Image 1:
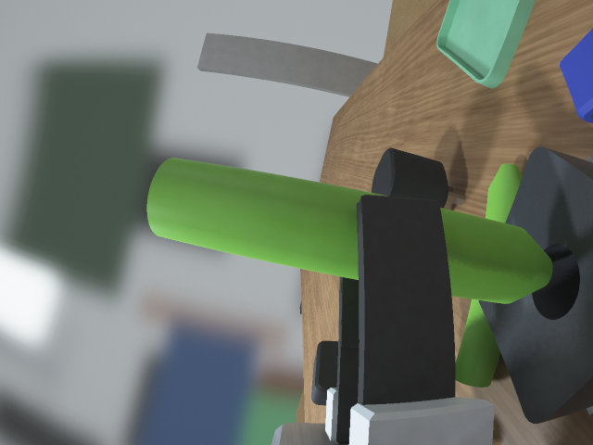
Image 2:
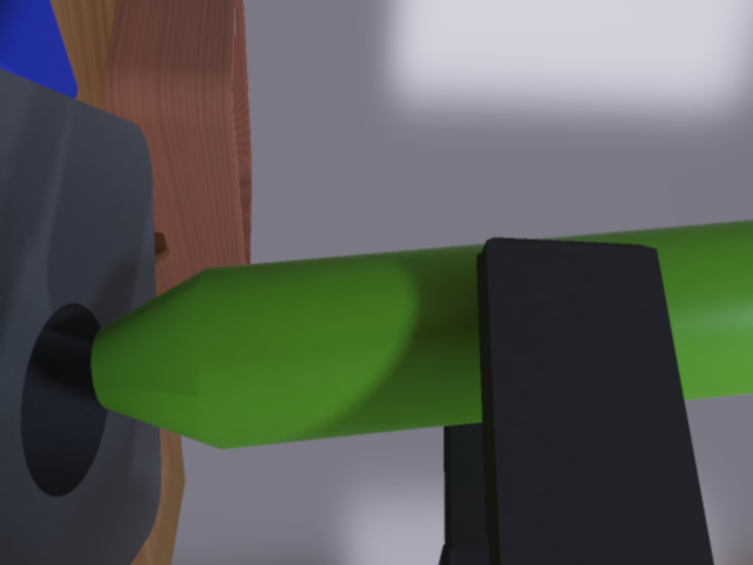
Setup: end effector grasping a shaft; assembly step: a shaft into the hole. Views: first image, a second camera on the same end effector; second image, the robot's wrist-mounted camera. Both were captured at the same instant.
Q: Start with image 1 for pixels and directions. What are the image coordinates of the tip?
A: (542, 271)

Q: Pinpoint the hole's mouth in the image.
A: (553, 281)

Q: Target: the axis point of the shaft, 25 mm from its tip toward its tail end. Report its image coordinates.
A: (479, 258)

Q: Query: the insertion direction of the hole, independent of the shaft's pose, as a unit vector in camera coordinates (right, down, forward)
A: [1.00, 0.09, -0.03]

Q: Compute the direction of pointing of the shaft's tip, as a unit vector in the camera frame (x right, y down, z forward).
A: [0.98, 0.19, -0.08]

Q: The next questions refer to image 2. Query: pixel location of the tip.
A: (107, 367)

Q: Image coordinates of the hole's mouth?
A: (72, 397)

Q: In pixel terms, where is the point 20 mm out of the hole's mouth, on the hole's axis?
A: (234, 399)

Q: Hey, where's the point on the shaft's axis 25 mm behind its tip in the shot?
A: (307, 348)

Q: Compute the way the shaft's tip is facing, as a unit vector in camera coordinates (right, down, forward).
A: [-0.99, 0.09, -0.06]

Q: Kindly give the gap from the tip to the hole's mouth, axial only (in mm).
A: 3.9 mm

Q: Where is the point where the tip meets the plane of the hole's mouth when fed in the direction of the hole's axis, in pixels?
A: (75, 367)

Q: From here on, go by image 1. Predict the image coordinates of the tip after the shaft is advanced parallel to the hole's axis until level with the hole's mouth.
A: (550, 271)

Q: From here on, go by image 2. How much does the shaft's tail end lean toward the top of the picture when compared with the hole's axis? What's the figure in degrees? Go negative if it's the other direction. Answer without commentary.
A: 6.3

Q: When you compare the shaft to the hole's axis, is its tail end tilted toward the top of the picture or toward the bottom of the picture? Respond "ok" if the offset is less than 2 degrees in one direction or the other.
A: up

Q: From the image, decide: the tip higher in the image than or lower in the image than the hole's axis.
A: higher

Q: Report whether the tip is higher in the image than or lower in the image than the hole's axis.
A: higher

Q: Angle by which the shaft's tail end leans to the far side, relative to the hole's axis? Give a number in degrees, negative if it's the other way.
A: 1.9

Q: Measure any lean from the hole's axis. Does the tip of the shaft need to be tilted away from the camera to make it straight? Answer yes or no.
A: yes

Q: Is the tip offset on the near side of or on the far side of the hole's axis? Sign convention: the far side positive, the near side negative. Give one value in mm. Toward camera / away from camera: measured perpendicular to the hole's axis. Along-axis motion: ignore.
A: 0.3

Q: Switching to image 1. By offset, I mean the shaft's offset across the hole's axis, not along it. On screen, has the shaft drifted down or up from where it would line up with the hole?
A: Up
